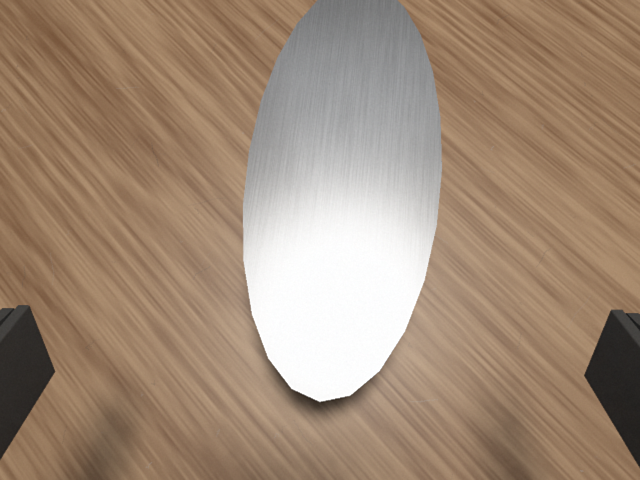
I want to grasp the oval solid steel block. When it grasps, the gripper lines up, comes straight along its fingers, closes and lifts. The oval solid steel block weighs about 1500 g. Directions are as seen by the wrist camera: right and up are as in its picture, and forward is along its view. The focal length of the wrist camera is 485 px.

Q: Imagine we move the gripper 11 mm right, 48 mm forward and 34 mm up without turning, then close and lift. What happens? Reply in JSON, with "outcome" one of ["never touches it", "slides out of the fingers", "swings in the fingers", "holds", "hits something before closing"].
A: {"outcome": "never touches it"}

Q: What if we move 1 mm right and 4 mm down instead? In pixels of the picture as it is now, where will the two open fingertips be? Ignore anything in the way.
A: (48, 356) and (599, 360)

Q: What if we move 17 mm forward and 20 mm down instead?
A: (85, 409) and (553, 413)
